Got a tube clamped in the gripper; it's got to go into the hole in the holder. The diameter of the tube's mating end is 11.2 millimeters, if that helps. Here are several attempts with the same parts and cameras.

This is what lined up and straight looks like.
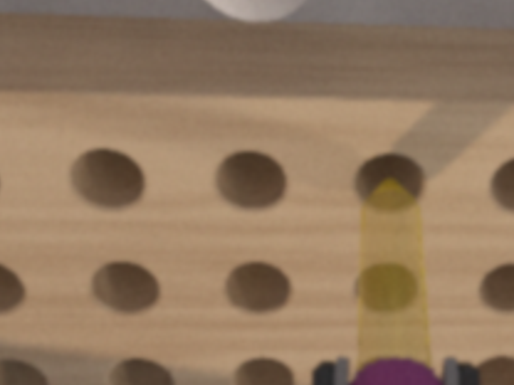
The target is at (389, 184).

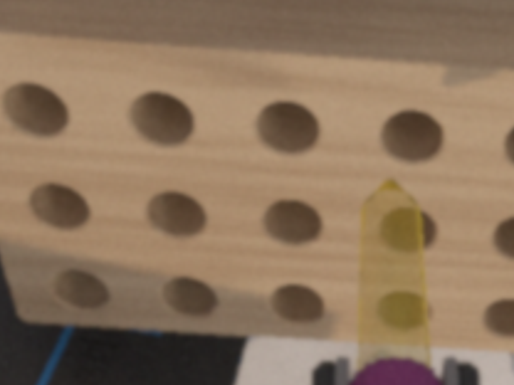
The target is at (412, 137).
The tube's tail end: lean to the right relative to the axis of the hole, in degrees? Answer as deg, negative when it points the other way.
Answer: +5
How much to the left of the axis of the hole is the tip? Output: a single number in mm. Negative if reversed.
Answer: +3.4
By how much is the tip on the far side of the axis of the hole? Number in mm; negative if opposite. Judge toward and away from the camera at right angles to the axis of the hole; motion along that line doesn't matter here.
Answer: -2.4

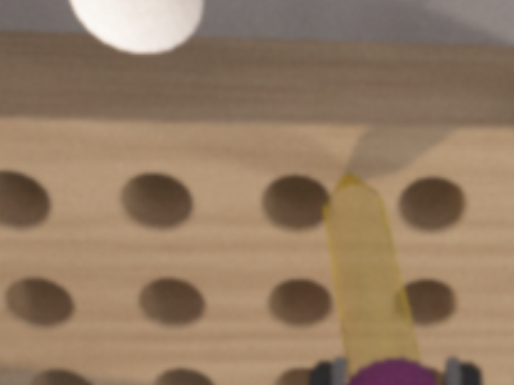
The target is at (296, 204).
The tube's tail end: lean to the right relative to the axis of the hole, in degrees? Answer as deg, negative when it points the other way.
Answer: +8
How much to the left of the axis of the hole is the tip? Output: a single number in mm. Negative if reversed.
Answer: -9.6
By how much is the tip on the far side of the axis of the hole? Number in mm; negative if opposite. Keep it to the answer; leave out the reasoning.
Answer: -7.5

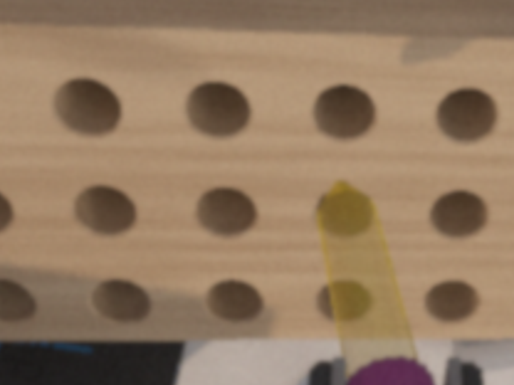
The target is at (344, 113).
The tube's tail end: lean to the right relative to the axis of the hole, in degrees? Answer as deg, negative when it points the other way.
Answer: +9
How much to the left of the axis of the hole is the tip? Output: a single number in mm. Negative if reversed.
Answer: 0.0
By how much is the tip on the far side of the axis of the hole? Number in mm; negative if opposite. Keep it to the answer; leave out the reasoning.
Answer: +1.9

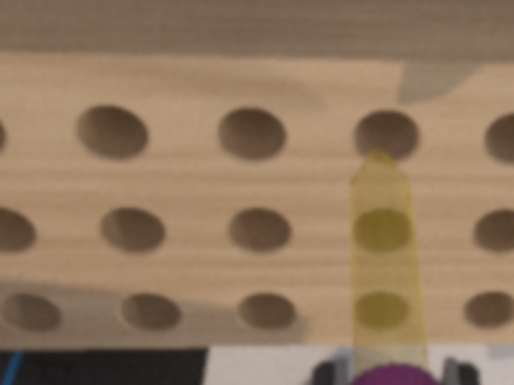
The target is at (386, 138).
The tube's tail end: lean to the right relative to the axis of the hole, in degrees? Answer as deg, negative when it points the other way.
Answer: +2
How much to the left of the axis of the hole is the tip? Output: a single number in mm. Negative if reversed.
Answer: +1.9
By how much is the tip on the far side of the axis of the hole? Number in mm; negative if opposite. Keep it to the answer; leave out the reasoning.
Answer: -3.9

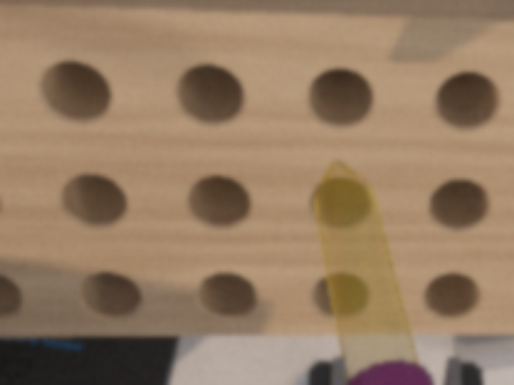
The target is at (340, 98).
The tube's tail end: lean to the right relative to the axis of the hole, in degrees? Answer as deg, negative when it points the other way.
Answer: +10
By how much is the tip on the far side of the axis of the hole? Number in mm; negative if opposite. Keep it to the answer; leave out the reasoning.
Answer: +3.1

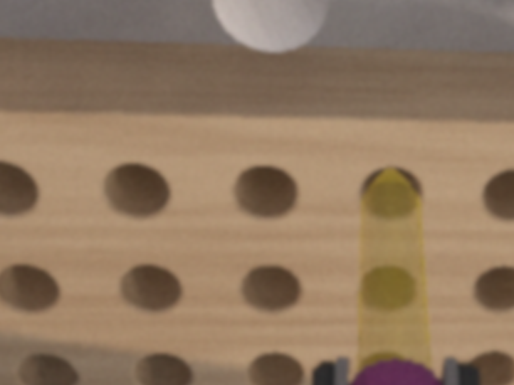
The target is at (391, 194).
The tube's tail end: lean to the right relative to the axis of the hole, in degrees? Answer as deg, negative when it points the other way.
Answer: 0
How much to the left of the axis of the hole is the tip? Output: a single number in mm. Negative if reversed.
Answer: +0.1
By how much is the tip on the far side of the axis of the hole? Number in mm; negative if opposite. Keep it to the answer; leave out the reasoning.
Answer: -15.2

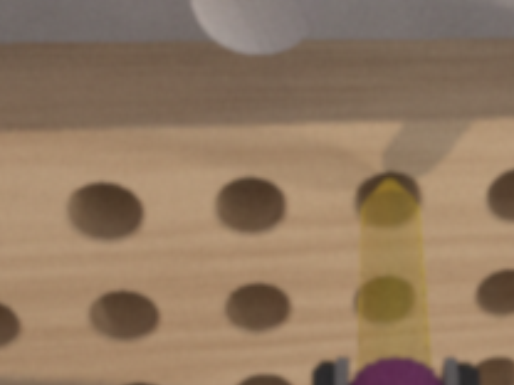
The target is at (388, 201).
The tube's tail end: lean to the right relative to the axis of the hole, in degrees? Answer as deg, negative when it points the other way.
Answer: -5
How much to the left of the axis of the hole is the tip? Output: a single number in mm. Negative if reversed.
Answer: -0.8
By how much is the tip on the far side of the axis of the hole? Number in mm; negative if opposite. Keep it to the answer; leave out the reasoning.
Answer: -4.3
